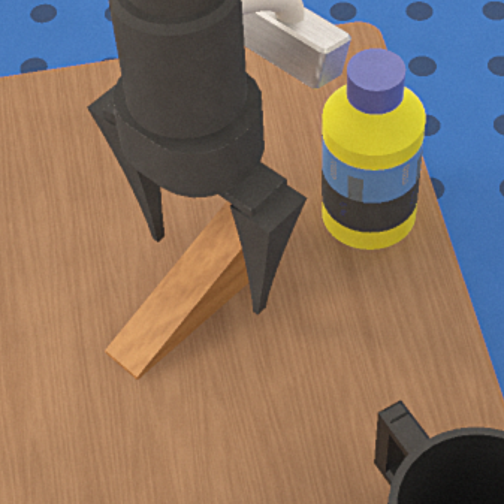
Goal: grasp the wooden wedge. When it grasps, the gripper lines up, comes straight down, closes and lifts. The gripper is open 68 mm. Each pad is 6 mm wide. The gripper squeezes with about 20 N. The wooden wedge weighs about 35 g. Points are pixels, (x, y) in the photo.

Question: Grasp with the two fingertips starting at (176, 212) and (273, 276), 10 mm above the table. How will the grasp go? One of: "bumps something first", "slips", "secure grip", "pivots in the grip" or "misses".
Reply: secure grip
